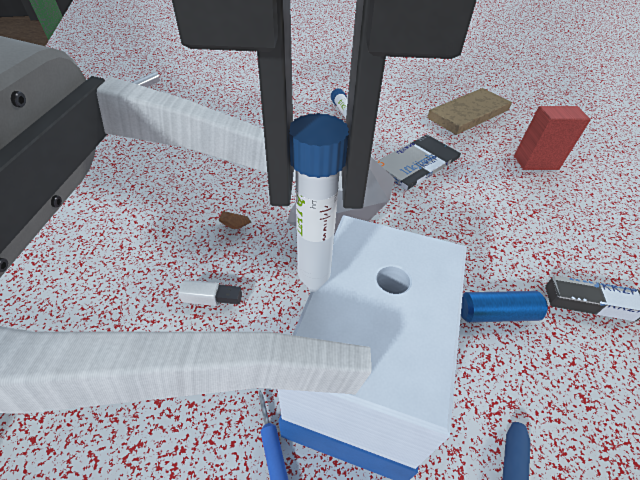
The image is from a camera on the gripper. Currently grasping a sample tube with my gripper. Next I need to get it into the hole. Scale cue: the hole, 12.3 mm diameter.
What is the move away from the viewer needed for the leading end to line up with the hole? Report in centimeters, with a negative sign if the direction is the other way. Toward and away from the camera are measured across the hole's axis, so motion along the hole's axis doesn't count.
+1.1
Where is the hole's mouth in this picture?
(393, 278)
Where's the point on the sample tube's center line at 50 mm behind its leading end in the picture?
(317, 176)
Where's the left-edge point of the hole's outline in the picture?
(376, 275)
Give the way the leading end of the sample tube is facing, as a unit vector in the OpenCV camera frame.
[-0.03, 0.67, 0.74]
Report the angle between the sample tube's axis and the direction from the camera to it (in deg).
34°
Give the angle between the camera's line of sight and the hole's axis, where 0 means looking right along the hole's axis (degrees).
38°
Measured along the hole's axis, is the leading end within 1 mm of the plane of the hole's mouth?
yes
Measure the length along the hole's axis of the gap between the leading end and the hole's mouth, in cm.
0.0 cm
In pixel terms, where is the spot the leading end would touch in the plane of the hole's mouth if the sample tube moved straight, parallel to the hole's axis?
(313, 289)
